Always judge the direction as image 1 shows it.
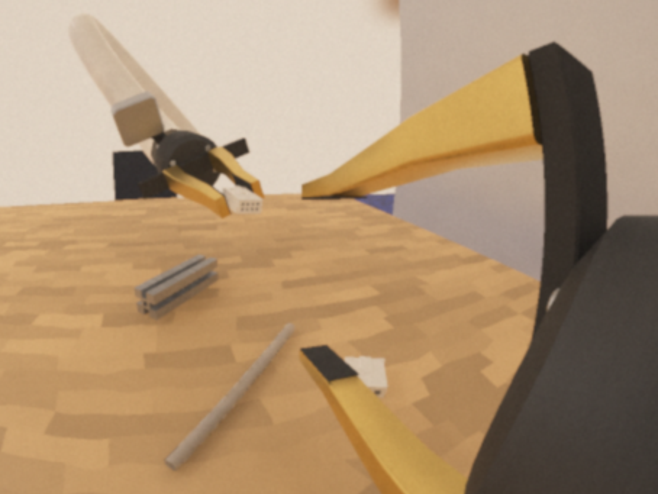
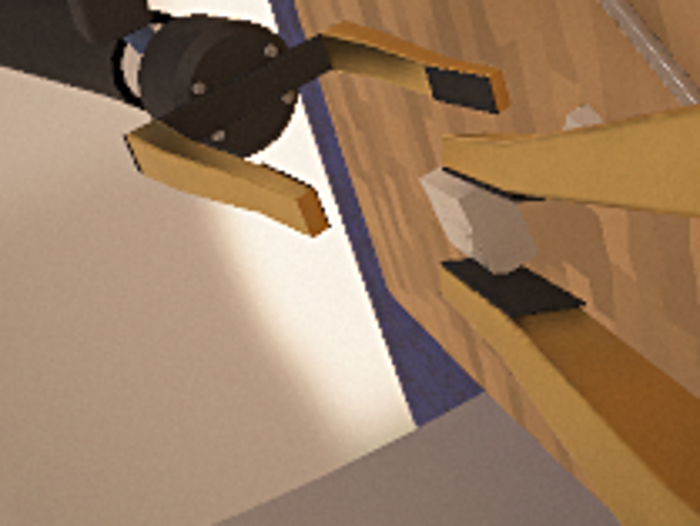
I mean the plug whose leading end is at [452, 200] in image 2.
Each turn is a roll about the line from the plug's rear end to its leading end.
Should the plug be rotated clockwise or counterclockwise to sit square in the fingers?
counterclockwise
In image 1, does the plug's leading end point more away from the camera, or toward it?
toward
